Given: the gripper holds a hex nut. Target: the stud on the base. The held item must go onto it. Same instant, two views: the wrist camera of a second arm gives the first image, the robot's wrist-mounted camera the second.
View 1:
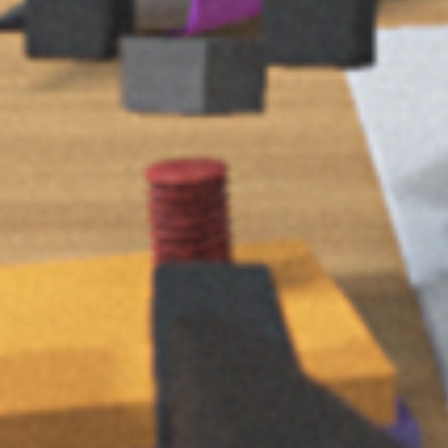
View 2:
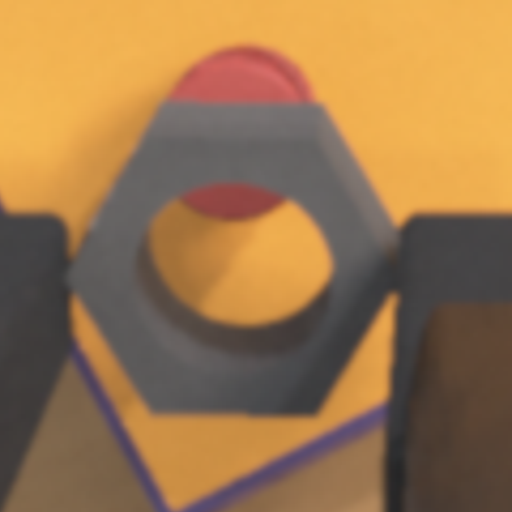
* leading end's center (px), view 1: (190, 111)
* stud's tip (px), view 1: (185, 166)
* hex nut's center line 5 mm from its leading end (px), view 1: (192, 58)
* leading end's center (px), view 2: (244, 234)
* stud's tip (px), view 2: (234, 142)
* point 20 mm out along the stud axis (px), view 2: (210, 193)
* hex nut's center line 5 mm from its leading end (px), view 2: (235, 266)
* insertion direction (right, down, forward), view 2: [-0.04, -0.09, 1.00]
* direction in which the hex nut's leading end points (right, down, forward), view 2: [0.00, -0.24, 0.97]
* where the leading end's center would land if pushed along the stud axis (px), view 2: (248, 222)
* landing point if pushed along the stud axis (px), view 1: (194, 156)

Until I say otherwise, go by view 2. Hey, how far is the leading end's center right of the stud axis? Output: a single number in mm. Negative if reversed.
1

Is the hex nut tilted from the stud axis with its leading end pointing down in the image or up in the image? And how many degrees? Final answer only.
8.9° up

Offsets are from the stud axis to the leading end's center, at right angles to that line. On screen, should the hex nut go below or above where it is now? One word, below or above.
above

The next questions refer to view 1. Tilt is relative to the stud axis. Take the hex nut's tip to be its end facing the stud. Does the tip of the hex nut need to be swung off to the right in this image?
Yes.

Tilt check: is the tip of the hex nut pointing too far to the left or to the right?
left
